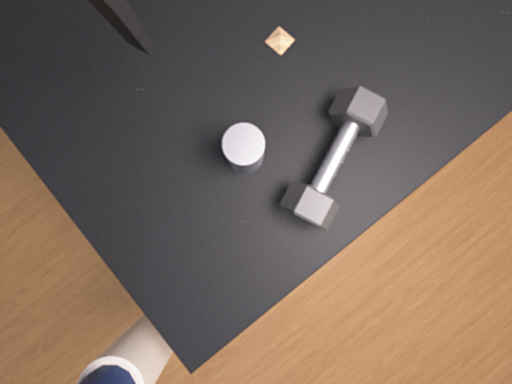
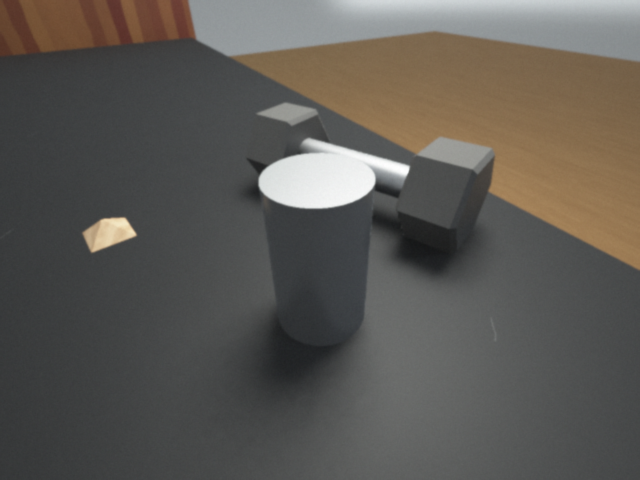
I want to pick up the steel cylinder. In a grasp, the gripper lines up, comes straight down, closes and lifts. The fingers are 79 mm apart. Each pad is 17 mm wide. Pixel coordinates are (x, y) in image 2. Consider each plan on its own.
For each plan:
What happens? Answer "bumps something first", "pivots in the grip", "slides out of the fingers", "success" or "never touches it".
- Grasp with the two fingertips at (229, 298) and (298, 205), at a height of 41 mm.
slides out of the fingers
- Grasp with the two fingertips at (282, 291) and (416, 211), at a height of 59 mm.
slides out of the fingers
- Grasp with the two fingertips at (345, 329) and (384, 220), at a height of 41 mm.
slides out of the fingers
